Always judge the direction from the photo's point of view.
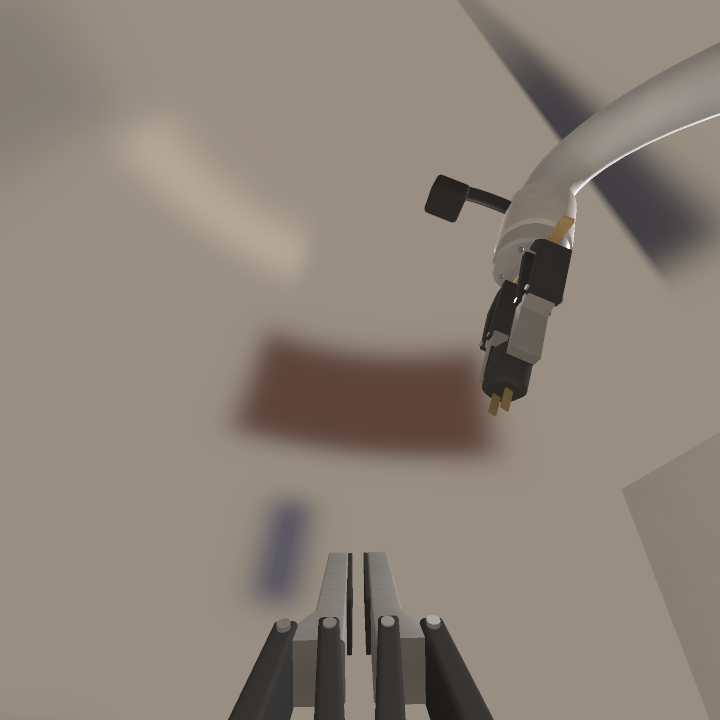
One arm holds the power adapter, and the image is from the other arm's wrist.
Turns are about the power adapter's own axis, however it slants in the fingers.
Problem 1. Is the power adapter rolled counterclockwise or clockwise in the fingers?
Clockwise
